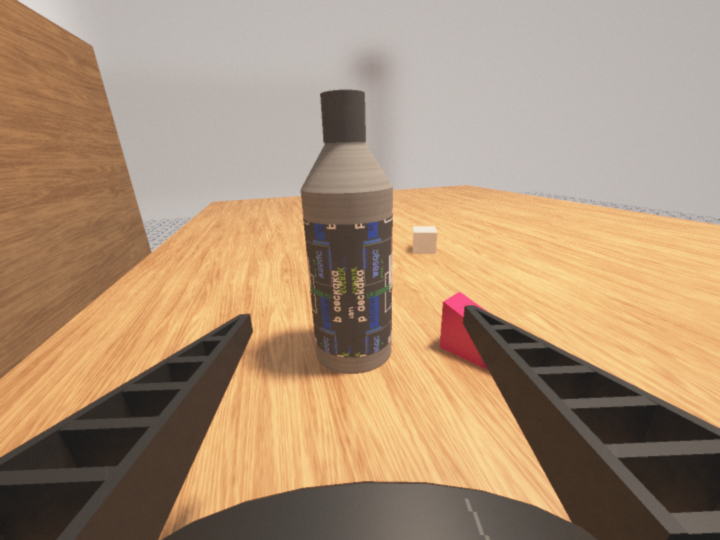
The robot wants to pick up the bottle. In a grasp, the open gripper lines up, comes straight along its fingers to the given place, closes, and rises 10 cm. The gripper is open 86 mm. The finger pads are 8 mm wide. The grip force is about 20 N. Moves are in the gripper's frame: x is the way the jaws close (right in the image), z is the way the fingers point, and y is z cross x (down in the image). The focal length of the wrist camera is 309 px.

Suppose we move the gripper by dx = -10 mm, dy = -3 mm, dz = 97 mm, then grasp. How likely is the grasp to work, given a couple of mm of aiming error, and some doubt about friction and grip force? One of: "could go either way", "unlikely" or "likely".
could go either way

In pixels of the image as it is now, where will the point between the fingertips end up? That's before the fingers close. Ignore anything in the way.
(341, 244)
